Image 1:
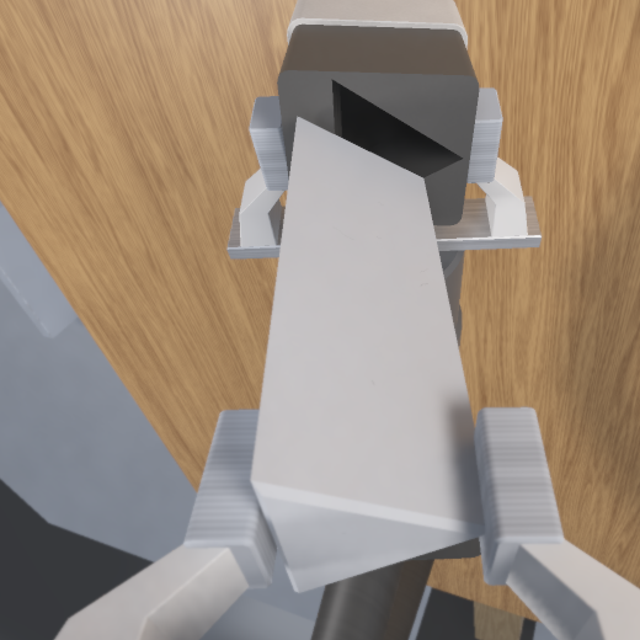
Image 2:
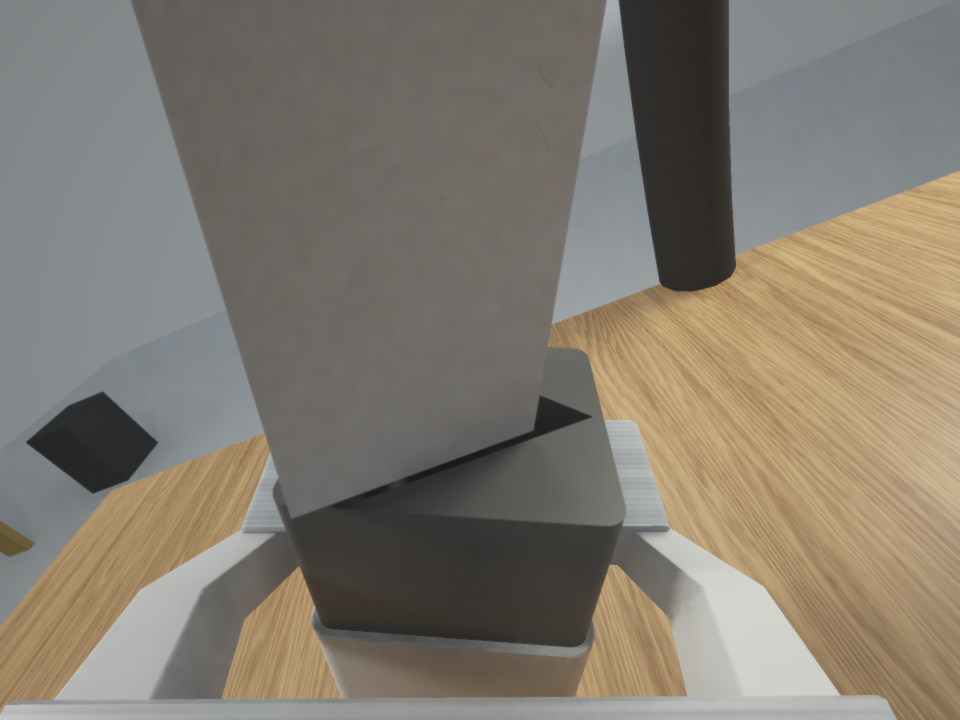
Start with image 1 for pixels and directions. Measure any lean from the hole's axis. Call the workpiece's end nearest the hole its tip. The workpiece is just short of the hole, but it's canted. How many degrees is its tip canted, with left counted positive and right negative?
+2°
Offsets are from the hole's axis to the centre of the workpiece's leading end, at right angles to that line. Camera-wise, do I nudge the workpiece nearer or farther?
nearer
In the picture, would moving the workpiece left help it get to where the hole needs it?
No
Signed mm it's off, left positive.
8.9 mm
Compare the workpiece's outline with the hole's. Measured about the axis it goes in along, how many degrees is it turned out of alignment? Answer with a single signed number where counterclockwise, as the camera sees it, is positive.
+2 degrees
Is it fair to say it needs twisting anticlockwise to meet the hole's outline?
No
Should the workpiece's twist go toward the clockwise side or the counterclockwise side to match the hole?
clockwise
